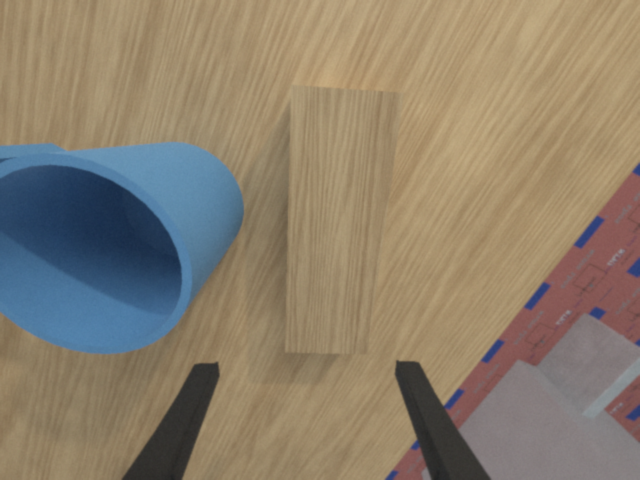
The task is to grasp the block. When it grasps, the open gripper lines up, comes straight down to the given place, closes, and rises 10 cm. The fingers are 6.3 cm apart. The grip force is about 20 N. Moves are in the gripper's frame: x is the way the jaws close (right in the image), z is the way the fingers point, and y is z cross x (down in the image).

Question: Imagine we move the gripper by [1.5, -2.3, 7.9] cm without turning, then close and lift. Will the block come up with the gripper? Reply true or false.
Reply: true

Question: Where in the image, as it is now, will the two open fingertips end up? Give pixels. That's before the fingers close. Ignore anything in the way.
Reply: [279, 234] and [387, 235]
